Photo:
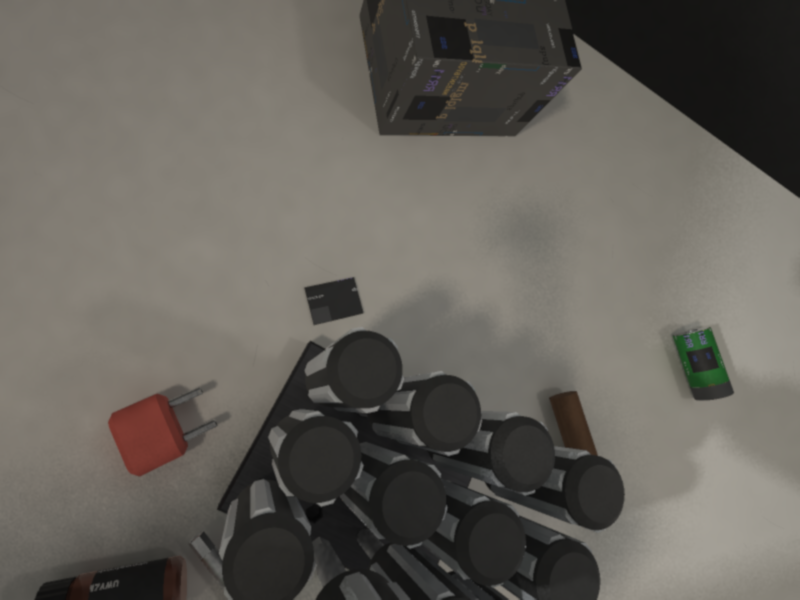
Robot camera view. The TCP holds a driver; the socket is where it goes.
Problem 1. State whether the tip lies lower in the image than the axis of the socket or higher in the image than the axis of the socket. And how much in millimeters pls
Higher, 0.6 mm

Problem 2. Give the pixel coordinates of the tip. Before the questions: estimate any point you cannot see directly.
(319, 548)

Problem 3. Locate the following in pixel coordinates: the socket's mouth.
(314, 513)

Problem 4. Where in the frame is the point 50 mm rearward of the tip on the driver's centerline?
(342, 594)

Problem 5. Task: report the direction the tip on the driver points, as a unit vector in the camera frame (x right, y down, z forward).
[-0.30, 0.21, 0.93]

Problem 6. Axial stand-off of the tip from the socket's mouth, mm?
Hard to tell when looking along the axis: about 58 to 87 mm. A look from the side would help.

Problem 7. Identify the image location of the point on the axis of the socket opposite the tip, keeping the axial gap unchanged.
(334, 548)

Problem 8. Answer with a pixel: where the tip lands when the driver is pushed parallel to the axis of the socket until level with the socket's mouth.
(302, 512)
